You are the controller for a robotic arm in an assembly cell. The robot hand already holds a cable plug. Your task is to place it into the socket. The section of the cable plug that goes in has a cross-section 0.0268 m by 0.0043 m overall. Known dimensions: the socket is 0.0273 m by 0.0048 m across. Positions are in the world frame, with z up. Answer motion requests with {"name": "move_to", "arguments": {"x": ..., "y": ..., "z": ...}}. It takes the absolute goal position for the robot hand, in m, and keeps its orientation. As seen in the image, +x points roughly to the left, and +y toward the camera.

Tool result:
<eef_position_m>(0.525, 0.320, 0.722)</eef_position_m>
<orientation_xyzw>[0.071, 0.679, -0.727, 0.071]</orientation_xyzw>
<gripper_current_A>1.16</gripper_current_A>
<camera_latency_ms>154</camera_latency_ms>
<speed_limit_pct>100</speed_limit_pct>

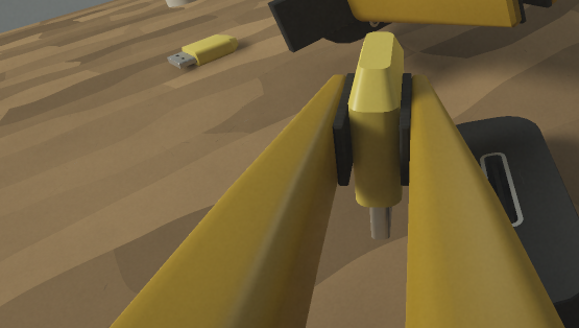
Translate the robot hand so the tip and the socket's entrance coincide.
{"name": "move_to", "arguments": {"x": 0.496, "y": 0.319, "z": 0.720}}

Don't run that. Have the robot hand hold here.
{"name": "move_to", "arguments": {"x": 0.525, "y": 0.320, "z": 0.722}}
